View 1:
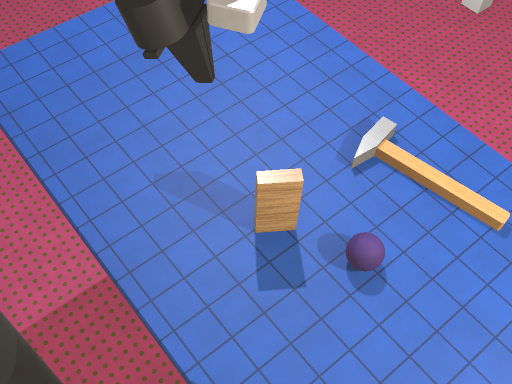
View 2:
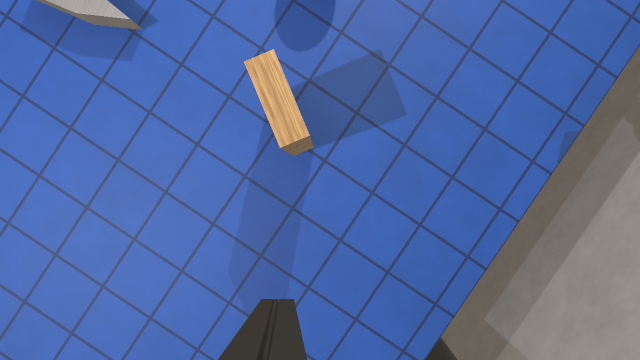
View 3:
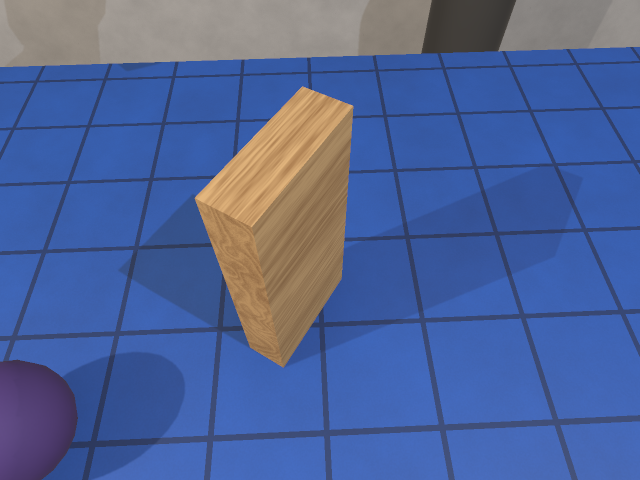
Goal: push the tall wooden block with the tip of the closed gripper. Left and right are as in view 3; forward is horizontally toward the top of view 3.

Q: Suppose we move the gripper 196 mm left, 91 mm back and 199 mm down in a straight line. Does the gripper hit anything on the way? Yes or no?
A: No
